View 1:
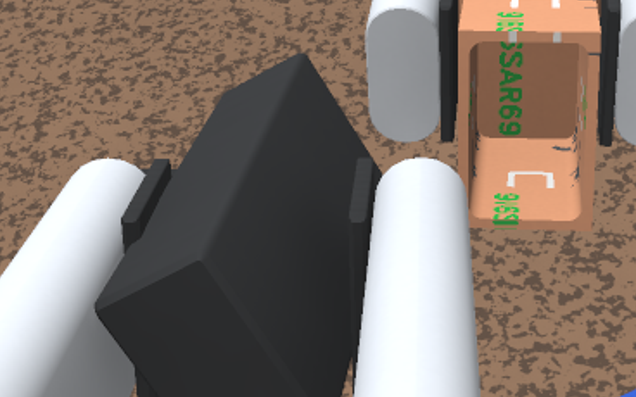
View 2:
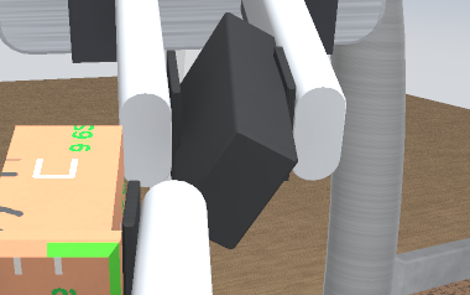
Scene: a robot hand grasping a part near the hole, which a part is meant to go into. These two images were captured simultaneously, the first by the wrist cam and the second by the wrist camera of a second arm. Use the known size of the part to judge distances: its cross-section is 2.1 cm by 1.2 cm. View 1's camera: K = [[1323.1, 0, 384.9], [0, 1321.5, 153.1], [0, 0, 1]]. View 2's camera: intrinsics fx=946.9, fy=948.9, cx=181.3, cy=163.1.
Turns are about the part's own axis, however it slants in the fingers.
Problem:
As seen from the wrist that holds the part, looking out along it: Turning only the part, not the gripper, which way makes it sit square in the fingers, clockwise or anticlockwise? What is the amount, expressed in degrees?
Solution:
30° clockwise

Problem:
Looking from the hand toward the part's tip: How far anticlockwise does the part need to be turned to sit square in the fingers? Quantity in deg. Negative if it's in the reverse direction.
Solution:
-30

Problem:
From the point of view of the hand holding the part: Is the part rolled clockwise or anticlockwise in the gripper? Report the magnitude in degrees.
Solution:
30° anticlockwise

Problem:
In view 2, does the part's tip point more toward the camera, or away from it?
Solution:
toward
